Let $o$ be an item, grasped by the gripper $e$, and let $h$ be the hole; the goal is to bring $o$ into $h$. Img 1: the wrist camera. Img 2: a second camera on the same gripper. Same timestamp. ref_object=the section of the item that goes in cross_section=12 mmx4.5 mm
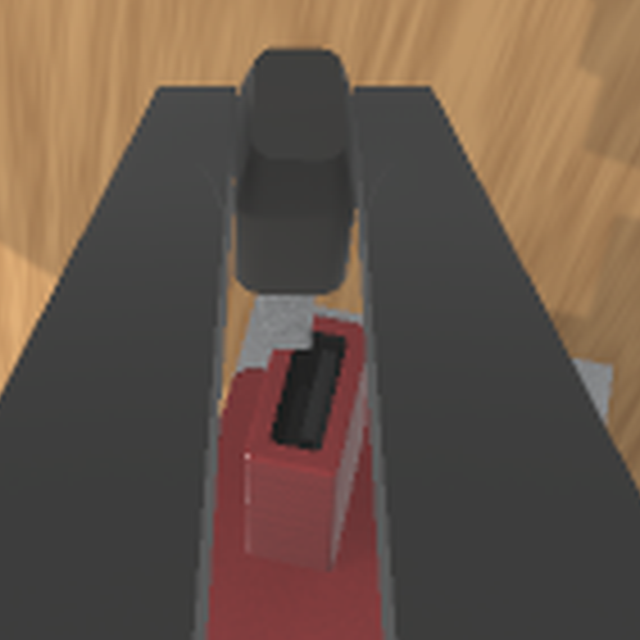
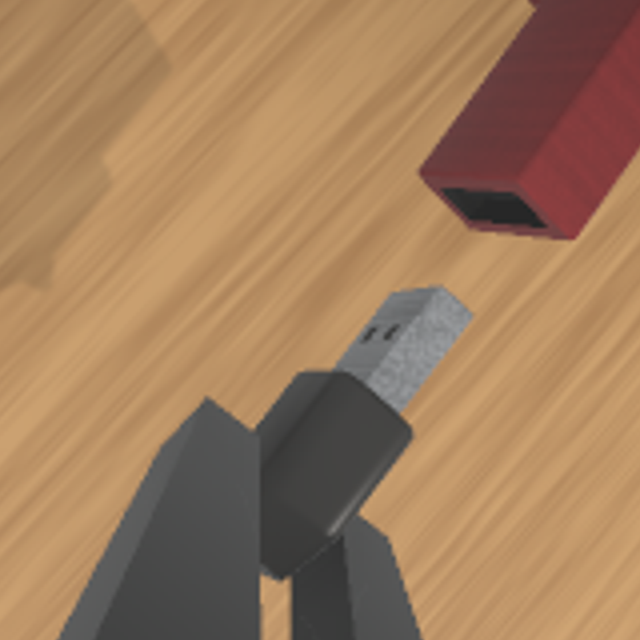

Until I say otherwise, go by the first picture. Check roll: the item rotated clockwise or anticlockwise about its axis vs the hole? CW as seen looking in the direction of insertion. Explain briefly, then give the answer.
Across its tip, its midline runs from (260, 292) to (309, 293)
Matched to the hole, that would run from (261, 287) to (308, 298)
So it's rolled about 13° anticlockwise
=> Anticlockwise
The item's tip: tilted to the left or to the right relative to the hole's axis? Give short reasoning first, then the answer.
Tip at (285, 293)
30 mm back along its center line: (298, 104)
If it were straight, that would be at (284, 100)
The difference has a component of 13.7 px to the right
At about 12.62 px/mm, that's 13.7 / 12.62 = 1.1 mm
Its back end leans asin(1.1 / 30) = 2° that way, so its tip points to the left
=> Left
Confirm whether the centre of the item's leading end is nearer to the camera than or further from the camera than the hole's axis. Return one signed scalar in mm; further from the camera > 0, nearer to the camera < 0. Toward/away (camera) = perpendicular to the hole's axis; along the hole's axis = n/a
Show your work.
The first picture: tip at (285, 293), hole at (309, 388)
The second picture: tip at (432, 302), hole at (491, 207)
Let g be the gap along the axis, d the offset away from the first picture's camera, and s the offset to the right in the first picture
s ≈ -2.4 mm
In the first picture it looks 8.7 mm out along the axis: 0.46 g + 0.89 d + 0.01 s = 8.7
In the second picture it looks 10.4 mm out along the axis: 0.94 g + 0.32 d - 0.1 s = 10.4
Solving: g = 9.1 mm, d = 5.1 mm
=> 5.1
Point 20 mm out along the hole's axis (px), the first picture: (311, 280)
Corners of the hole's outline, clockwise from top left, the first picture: (298, 327), (349, 337), (320, 453), (268, 441)
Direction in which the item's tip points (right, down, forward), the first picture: [-0.04, 0.59, 0.81]
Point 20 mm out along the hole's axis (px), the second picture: (368, 380)
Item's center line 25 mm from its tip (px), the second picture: (273, 509)
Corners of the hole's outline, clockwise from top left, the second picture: (437, 187), (516, 192), (549, 228), (469, 220)
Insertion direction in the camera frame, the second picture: [0.58, -0.80, 0.14]
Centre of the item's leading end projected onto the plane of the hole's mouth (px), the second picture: (485, 228)
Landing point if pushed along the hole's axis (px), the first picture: (285, 340)
